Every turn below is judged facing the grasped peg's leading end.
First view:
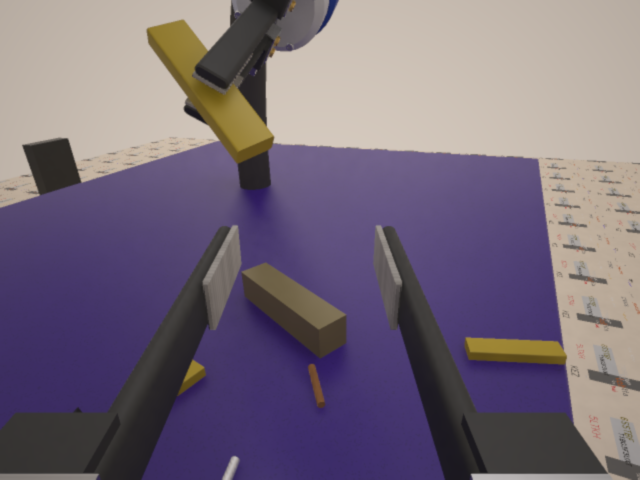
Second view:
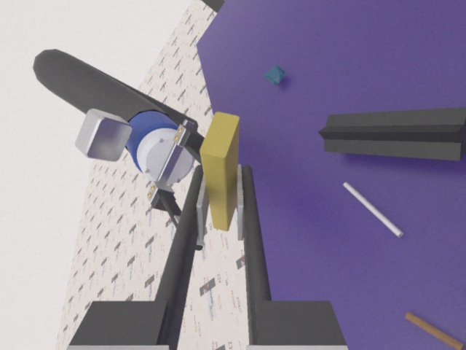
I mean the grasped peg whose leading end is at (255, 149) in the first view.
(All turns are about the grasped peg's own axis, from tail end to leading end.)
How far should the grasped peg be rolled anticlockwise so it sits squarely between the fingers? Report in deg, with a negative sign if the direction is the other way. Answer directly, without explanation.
-15.9
